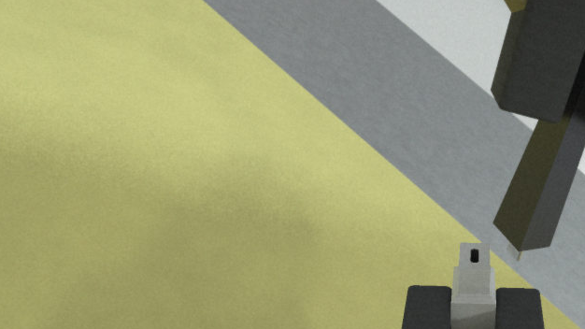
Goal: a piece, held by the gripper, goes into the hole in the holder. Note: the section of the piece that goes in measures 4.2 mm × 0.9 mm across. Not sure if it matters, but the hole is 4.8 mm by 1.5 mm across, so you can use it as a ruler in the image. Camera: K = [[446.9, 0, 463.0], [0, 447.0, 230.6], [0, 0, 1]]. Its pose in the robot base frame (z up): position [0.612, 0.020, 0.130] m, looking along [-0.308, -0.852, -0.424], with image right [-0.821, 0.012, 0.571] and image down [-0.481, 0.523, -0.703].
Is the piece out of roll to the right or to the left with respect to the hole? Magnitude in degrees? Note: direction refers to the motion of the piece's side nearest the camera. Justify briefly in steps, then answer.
Across its leading end, its midline runs from [507, 249] to [518, 261]
Matched to the hole, that would run from [512, 249] to [513, 261]
So it's rolled about 32° to the right
Answer: 32° right
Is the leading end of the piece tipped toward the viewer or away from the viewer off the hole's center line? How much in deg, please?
1° away
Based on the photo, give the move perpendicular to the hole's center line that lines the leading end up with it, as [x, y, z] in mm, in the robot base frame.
[6.7, -0.6, -4.6]
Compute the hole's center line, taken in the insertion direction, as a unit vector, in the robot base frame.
[-0.56, -0.01, -0.83]
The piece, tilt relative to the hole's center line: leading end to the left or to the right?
left
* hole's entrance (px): [474, 255]
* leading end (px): [512, 255]
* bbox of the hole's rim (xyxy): [471, 249, 478, 262]
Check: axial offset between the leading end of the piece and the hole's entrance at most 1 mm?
yes
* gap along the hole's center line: 0.5 mm
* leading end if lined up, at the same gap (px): [474, 253]
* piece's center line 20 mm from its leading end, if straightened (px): [520, 168]
